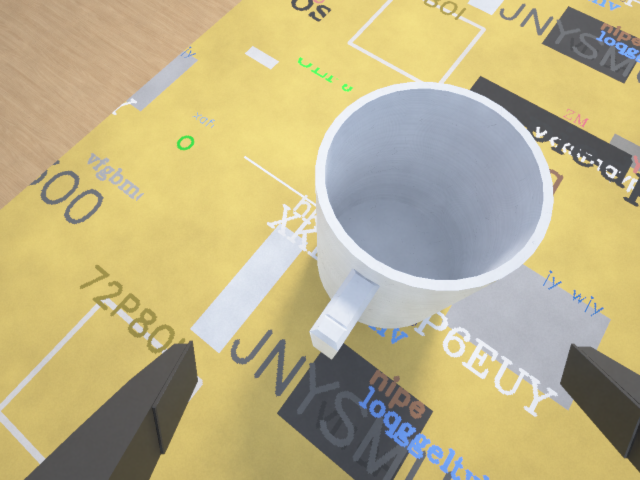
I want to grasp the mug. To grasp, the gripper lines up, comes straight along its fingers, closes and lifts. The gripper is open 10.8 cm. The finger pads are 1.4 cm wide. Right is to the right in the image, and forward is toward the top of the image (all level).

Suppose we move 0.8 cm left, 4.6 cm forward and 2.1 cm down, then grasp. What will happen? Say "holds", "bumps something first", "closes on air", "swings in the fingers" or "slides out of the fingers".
bumps something first

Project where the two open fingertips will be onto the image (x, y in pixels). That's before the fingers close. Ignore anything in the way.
[206, 239] and [483, 241]
